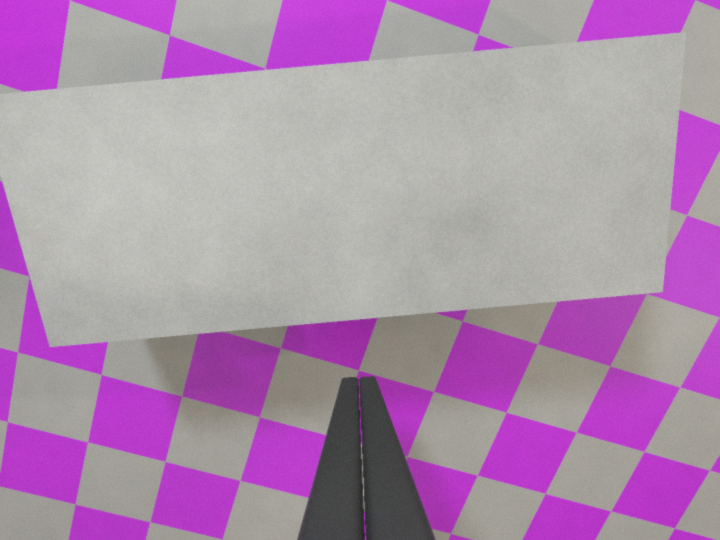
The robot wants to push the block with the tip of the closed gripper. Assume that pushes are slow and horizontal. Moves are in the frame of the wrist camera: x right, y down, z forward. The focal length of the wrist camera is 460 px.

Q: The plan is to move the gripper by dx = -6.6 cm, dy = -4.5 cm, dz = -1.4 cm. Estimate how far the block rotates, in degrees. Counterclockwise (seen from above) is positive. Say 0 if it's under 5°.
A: -17

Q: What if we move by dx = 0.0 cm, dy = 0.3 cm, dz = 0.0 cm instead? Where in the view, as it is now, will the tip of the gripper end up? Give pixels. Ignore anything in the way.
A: [359, 403]

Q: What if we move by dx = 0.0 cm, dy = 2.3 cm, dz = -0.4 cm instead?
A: [359, 475]

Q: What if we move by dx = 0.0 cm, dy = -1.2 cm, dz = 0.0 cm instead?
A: [359, 352]

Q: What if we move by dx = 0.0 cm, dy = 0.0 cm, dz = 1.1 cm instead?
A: [359, 384]
